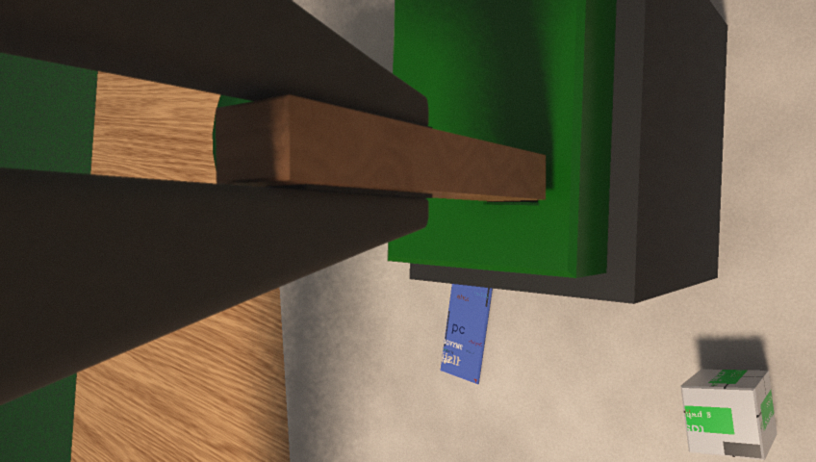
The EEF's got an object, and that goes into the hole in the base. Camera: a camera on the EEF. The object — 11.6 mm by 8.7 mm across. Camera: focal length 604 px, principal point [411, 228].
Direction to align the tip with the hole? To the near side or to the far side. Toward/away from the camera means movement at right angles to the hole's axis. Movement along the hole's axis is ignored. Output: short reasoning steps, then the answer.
Tip at [518, 178], hole at [511, 180]
Gap along the axis ≈ 4.7 mm
Pushed straight in, it lands at [529, 180]
Its miss has a component of 18.0 px to the near side
Scale that way ≈ 4.27 px/mm
Offset = 18.0 / 4.27 = 4.2 mm
Answer: Far side

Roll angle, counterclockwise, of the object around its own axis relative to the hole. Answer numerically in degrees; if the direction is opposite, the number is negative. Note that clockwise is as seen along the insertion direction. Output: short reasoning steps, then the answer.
Across its tip, its midline runs from [518, 157] to [518, 200]
Matched to the hole, that would run from [519, 157] to [518, 200]
So it's rolled about 2° counterclockwise
Answer: 2

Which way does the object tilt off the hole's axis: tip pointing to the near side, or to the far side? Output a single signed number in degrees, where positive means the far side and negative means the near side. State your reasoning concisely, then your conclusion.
Tip at [518, 178]
50 mm back along its center line: [361, 157]
If it were straight, that would be at [346, 154]
The difference has a component of 14.8 px to the near side
At about 5.43 px/mm, that's 14.8 / 5.43 = 2.7 mm
Its rear end leans asin(2.7 / 50) = 3° that way, so its tip points to the far side
Answer: 3
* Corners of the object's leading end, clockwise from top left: [492, 159], [546, 155], [546, 199], [492, 201]
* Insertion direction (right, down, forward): [0.61, 0.00, 0.79]
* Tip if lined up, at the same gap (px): [500, 178]
